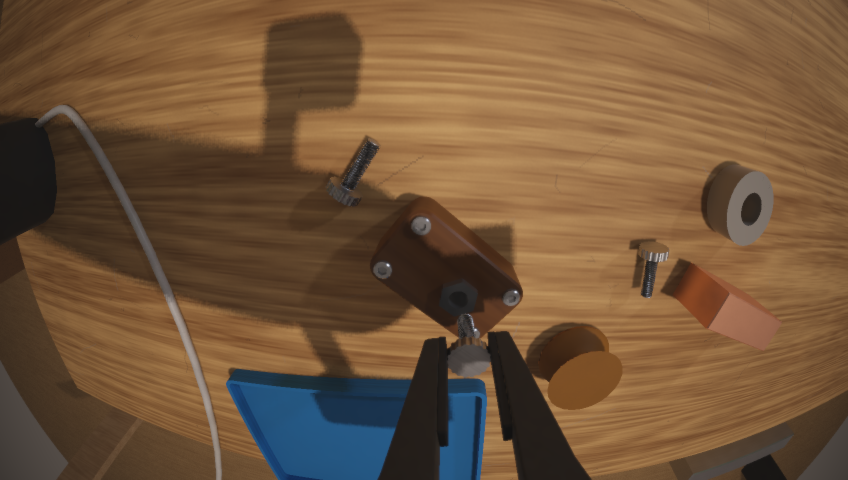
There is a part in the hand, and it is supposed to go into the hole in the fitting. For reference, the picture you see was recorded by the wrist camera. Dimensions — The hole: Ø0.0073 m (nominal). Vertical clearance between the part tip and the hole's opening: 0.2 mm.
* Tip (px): (465, 319)
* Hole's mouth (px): (458, 299)
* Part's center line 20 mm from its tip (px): (468, 353)
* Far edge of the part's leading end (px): (465, 326)
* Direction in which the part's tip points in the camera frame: [0.04, -0.36, 0.93]
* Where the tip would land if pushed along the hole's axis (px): (465, 319)
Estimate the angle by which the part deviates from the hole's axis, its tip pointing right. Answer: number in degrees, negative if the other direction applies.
0
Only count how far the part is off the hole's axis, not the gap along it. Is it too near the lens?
No
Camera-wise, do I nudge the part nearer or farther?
nearer
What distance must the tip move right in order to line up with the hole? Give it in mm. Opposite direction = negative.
-2
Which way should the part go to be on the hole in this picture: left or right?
left
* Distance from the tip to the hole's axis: 9 mm
